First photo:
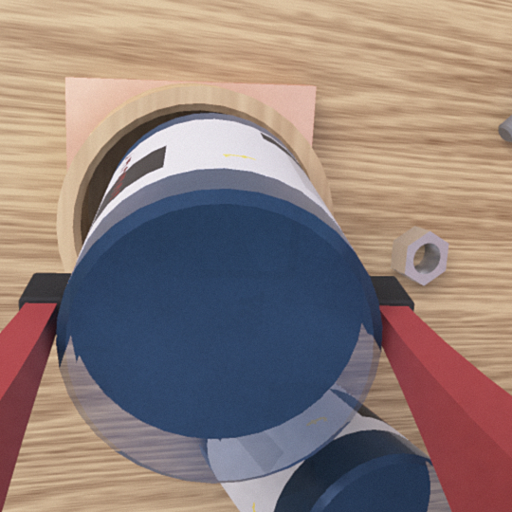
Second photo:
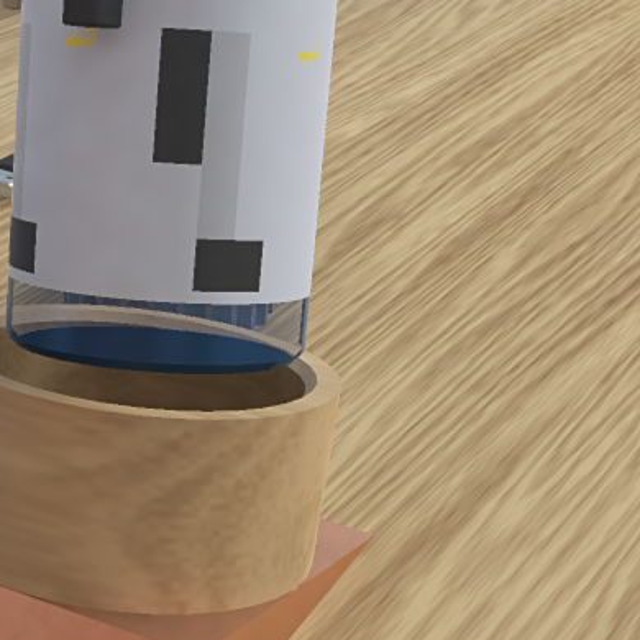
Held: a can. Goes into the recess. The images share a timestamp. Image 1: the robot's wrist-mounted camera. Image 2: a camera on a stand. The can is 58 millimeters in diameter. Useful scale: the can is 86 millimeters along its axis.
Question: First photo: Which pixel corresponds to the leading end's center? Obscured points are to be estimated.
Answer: [208, 215]

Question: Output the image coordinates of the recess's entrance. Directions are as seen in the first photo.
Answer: [197, 229]

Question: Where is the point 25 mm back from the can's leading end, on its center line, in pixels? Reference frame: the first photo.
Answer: [211, 243]

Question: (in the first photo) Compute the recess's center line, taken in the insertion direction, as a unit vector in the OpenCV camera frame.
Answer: [-0.09, -0.28, 0.96]

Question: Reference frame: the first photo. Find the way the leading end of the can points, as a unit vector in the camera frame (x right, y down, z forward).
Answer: [-0.02, -0.37, 0.93]

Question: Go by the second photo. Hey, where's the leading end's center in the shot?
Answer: [153, 348]

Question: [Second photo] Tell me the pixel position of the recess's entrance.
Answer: [137, 355]

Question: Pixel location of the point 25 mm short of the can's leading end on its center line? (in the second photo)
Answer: [162, 219]

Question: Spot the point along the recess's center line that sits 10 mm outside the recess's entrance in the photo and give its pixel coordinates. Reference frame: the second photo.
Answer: [143, 306]

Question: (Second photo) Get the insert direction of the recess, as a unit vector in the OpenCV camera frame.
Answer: [-0.10, 0.94, 0.31]

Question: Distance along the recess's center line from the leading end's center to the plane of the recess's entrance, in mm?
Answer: 3 mm

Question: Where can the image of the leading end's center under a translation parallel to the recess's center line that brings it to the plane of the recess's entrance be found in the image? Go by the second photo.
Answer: [151, 363]

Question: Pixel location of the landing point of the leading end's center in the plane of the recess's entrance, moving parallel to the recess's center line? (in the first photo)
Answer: [207, 213]

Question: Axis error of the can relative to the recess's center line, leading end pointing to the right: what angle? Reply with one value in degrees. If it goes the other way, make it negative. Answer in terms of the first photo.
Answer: 4

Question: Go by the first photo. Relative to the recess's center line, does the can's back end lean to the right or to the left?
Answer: Left

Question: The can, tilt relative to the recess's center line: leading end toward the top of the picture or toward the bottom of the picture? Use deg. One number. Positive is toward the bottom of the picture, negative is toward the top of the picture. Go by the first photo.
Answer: -5

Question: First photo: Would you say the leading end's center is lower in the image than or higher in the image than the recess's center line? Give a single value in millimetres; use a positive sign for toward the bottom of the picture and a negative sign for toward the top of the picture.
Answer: -5
